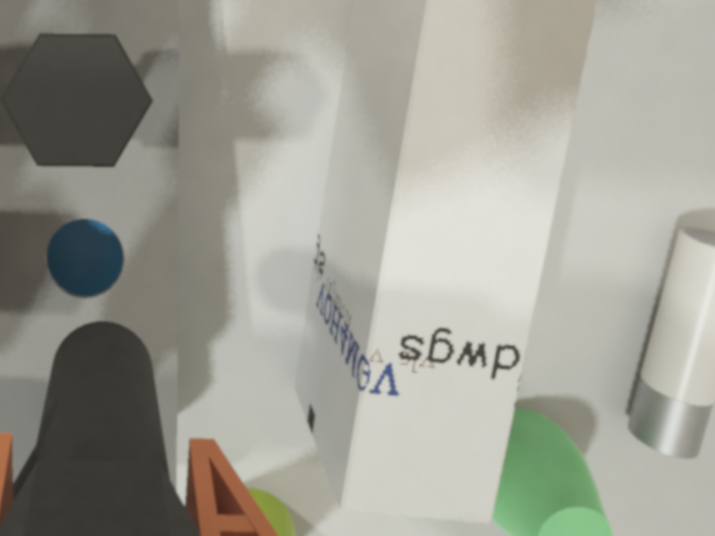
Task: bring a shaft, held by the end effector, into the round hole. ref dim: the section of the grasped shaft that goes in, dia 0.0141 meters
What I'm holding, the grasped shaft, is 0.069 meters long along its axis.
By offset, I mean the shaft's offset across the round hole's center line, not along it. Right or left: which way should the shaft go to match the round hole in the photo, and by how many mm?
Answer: Left, 3.7 mm
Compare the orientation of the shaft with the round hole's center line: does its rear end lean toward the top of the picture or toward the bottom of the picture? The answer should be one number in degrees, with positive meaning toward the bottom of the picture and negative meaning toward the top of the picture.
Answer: 2
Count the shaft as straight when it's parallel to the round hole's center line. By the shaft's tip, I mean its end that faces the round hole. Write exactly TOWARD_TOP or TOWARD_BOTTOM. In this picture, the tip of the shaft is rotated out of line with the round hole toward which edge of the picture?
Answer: TOWARD_TOP
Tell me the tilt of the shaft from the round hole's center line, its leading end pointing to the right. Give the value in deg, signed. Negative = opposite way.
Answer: 0
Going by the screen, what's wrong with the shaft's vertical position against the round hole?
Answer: It's low
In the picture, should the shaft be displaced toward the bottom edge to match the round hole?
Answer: No
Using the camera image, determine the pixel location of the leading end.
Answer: (102, 372)
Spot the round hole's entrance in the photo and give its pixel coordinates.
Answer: (84, 258)
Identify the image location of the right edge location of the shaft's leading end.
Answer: (152, 372)
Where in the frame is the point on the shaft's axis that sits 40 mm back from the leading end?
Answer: (98, 519)
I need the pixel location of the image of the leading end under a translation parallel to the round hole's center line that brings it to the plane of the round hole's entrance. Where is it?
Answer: (104, 302)
